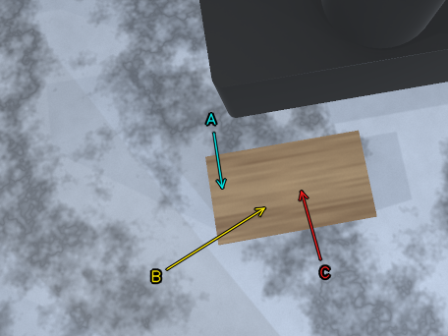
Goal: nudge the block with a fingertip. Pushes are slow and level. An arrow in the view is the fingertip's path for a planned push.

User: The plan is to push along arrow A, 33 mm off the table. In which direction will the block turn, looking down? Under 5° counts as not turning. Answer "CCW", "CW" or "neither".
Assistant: CCW
